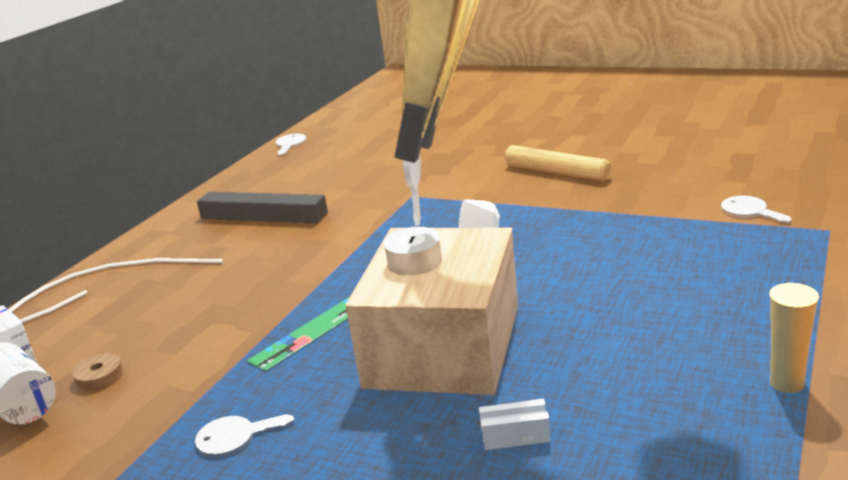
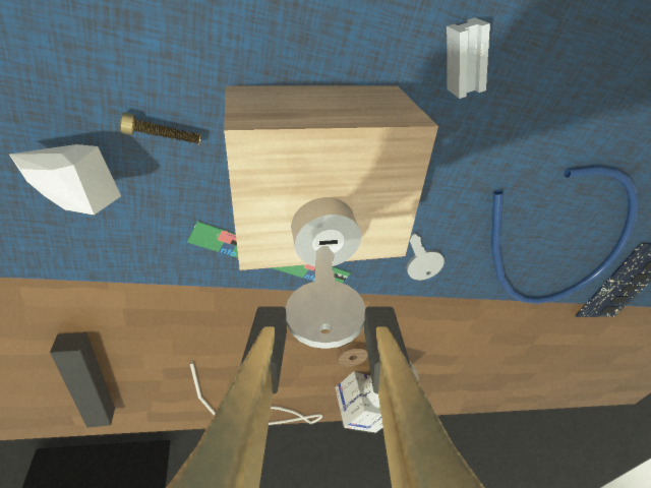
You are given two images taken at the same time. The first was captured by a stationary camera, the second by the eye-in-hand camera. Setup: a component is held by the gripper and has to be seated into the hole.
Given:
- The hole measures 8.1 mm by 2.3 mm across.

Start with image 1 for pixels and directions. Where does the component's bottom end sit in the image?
(417, 225)
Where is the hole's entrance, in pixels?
(411, 239)
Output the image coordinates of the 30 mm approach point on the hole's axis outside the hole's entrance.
(404, 186)
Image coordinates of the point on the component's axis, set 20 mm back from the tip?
(414, 186)
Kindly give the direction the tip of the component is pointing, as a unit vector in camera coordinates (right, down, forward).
[0.08, 0.96, 0.27]
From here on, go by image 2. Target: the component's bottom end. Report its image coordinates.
(325, 247)
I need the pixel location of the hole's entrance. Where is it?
(328, 242)
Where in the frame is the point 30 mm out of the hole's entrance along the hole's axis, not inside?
(344, 294)
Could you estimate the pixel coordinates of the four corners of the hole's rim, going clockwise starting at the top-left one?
(319, 241), (337, 239), (337, 243), (319, 245)
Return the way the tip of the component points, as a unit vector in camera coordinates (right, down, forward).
[0.00, -0.64, 0.77]
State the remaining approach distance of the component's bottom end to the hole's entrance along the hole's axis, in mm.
7 mm
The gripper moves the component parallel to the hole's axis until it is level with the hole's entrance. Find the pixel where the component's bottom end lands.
(322, 236)
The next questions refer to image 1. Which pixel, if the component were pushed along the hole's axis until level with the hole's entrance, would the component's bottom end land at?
(419, 237)
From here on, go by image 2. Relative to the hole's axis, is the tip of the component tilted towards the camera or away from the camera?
away
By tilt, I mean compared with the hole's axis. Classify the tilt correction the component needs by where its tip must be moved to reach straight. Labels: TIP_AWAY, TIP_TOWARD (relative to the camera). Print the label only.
TIP_TOWARD
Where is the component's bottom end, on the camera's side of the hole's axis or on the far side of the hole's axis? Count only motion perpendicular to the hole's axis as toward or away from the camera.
camera's side
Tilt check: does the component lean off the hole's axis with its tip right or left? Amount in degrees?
11° right
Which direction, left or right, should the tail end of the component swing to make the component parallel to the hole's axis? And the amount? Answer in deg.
11° right
